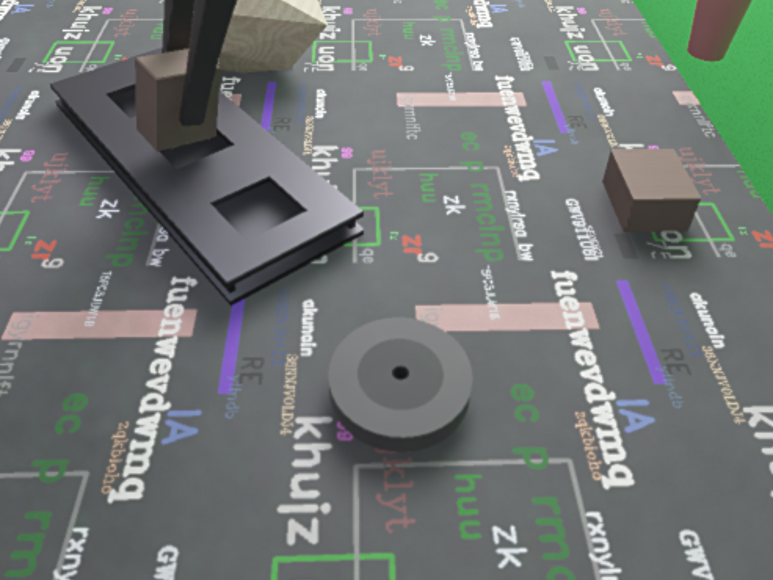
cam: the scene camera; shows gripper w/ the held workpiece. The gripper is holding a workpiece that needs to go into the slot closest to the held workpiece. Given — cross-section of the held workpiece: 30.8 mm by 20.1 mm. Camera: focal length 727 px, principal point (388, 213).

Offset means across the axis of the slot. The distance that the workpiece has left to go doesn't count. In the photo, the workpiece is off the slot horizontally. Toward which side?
The left side
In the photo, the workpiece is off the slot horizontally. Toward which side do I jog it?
The right side
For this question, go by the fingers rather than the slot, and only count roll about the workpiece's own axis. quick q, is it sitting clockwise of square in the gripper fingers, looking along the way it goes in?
no
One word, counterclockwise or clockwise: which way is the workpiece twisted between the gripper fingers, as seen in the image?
counterclockwise
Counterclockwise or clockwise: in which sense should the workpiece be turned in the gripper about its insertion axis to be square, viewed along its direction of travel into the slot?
Clockwise
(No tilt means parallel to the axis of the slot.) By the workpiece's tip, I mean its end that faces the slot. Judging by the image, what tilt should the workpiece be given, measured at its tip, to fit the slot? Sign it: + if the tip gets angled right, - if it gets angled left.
10.7°
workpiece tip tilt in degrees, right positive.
-10.7
